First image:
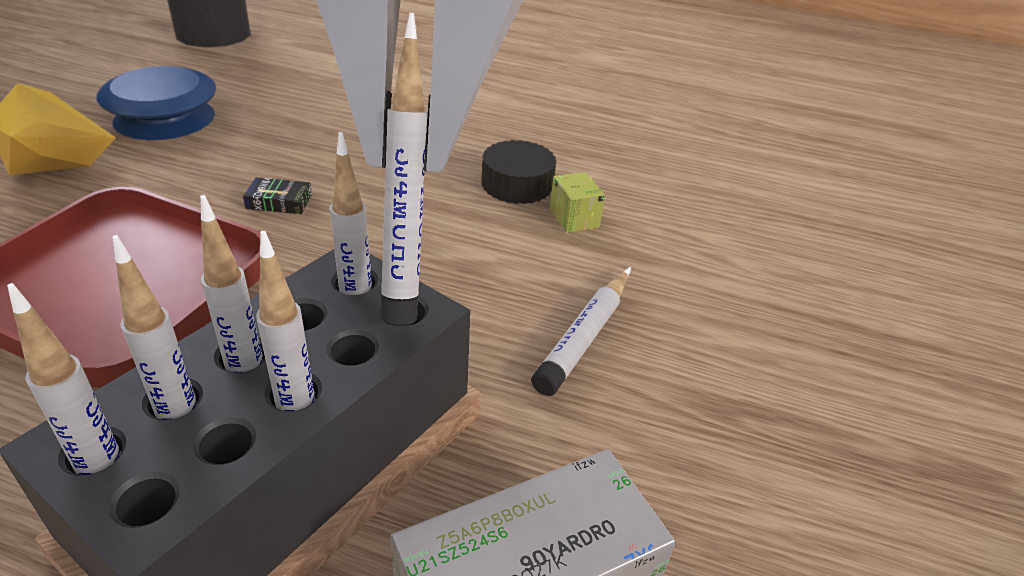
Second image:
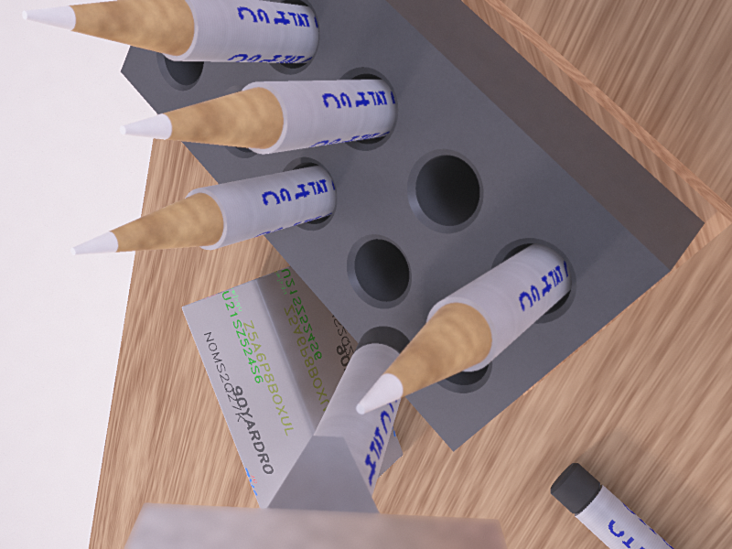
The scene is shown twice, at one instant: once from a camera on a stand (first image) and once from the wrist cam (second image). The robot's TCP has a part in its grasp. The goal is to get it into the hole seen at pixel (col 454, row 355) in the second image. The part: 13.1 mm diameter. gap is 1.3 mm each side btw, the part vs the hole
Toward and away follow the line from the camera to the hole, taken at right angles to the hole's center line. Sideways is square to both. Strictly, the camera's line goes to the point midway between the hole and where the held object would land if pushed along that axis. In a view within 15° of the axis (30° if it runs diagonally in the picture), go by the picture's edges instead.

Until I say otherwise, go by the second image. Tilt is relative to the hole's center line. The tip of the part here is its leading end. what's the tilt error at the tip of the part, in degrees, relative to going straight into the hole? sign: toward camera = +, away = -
-15°
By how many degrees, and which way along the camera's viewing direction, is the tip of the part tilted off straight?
15° away from the camera
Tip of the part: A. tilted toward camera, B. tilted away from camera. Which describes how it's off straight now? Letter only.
B
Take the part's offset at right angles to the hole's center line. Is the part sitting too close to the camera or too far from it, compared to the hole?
Too far
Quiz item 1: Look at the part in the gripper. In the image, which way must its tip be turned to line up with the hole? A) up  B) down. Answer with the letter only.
B
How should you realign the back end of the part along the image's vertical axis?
Tilt it up
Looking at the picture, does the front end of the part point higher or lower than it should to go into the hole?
higher
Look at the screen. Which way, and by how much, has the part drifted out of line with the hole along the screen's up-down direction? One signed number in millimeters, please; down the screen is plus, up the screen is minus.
-10.4 mm
